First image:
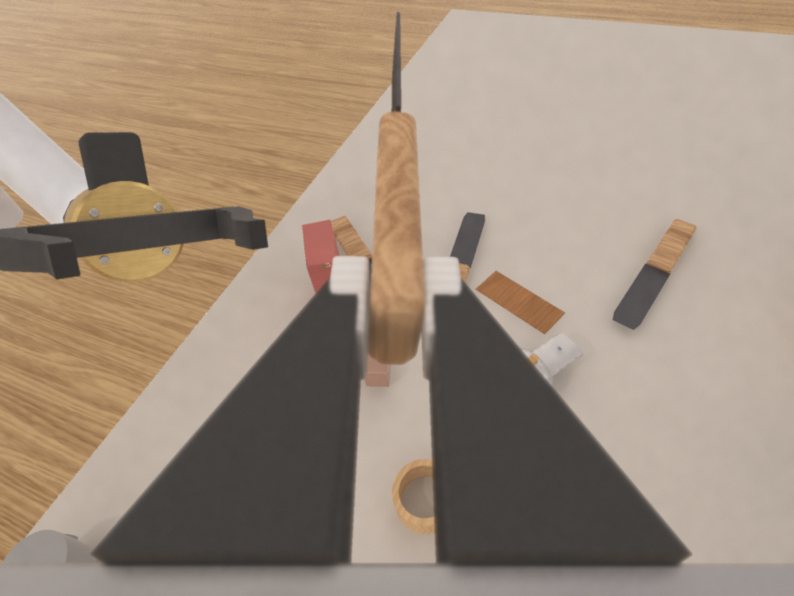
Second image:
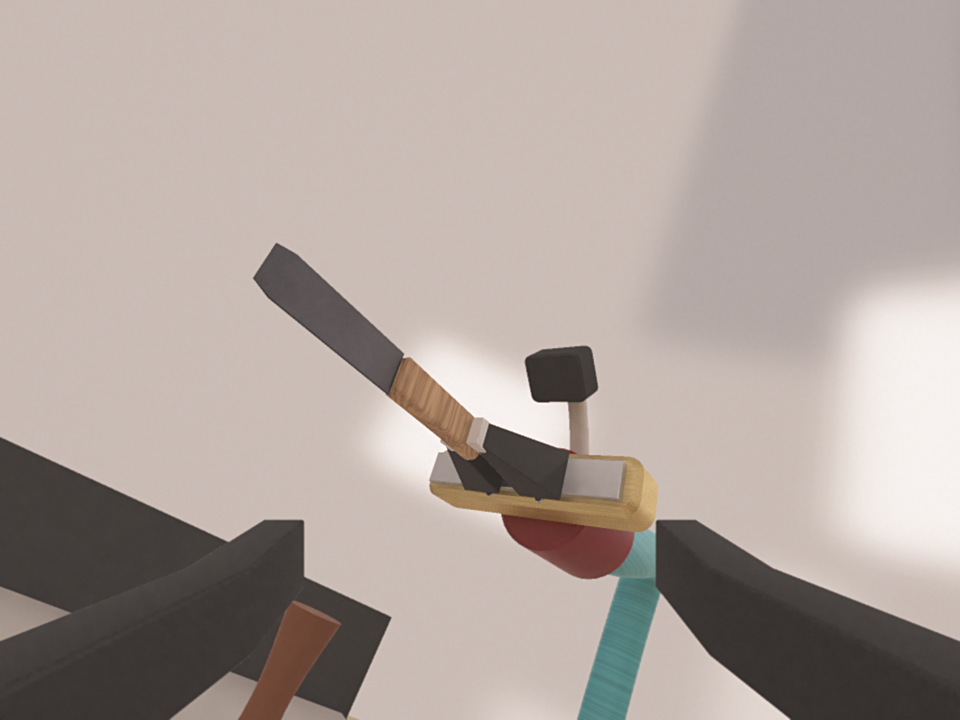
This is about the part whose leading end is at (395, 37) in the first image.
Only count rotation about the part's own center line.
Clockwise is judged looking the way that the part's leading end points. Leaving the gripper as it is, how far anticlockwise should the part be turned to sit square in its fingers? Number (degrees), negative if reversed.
4.4

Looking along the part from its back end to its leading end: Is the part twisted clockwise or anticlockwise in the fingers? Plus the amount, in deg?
4.4° clockwise

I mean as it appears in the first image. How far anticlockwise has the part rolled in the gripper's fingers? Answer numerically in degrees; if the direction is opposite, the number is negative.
-4.4

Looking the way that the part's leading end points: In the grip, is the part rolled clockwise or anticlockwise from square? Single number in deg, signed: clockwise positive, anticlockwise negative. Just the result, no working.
4.4
